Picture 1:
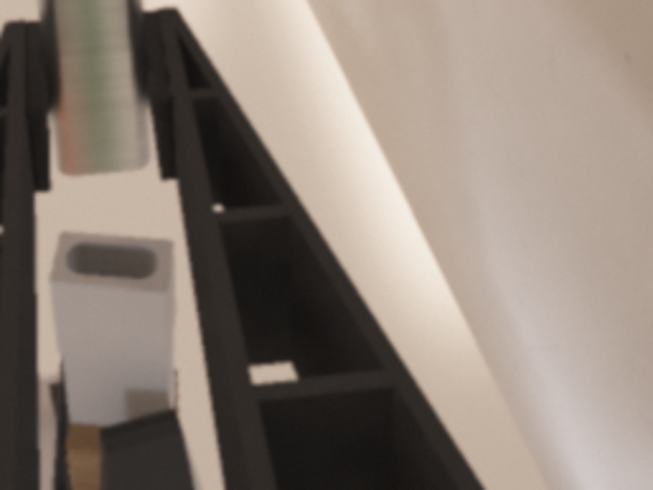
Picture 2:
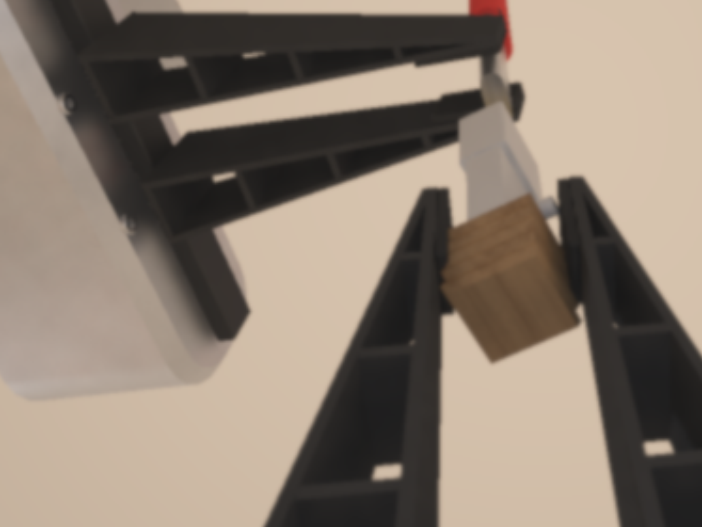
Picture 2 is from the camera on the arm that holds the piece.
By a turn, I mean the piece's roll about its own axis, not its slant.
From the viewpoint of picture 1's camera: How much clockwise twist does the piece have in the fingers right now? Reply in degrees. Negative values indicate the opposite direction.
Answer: 22.8

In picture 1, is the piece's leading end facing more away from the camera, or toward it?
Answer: toward
